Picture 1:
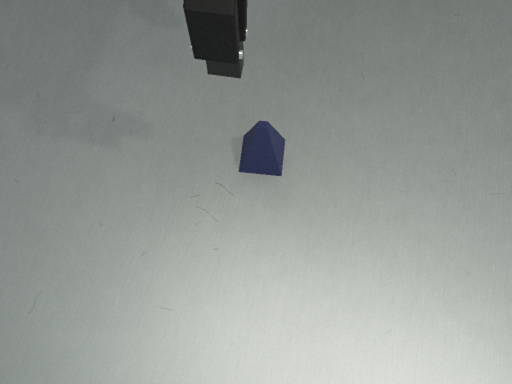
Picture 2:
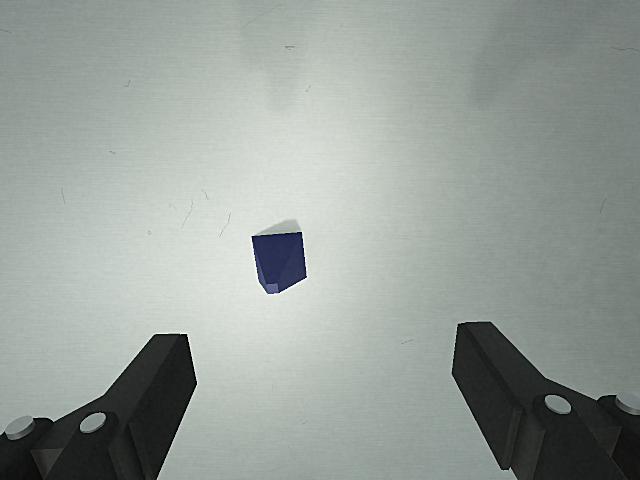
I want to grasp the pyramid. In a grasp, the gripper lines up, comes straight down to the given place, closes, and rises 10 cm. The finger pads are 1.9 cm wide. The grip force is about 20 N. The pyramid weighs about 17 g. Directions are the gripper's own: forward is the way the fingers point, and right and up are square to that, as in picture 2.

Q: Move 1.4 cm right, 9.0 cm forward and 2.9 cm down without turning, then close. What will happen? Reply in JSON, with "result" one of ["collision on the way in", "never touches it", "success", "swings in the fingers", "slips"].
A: {"result": "collision on the way in"}
